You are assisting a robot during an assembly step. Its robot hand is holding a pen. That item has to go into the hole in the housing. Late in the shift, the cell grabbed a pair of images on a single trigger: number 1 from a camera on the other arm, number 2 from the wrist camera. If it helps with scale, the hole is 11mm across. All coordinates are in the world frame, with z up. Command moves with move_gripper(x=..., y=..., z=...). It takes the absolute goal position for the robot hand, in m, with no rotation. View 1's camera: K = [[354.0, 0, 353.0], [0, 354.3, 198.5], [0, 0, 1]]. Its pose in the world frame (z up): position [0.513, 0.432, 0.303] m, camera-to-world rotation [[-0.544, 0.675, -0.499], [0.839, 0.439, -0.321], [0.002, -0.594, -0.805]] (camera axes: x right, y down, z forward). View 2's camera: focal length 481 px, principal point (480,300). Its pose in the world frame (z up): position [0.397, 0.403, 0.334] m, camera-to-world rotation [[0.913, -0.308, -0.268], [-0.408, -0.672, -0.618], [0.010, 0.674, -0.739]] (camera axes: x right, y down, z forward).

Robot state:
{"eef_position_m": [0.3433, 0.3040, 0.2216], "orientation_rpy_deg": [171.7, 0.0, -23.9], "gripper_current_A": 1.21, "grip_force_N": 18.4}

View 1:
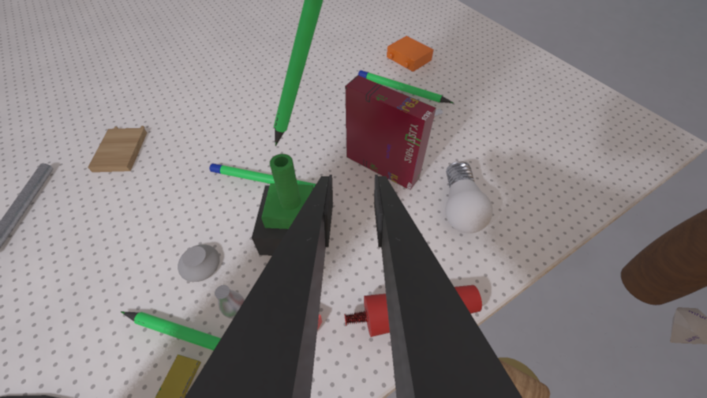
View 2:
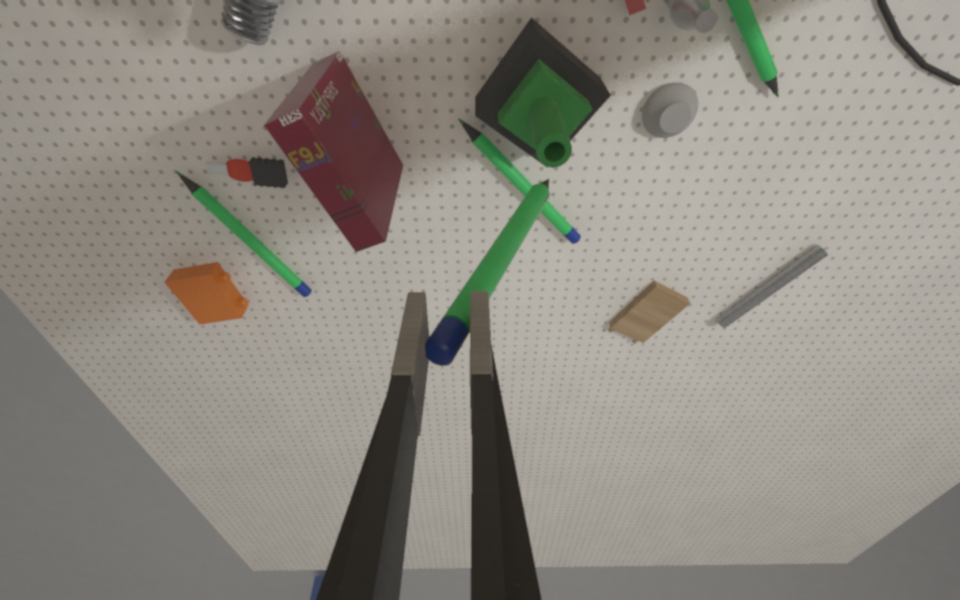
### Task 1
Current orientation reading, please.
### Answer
[171.7, 0.0, -23.9]
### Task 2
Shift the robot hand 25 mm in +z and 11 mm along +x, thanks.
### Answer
move_gripper(x=0.3543, y=0.3040, z=0.2466)
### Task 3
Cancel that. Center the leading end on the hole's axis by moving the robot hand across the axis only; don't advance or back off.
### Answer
move_gripper(x=0.3508, y=0.3148, z=0.2216)
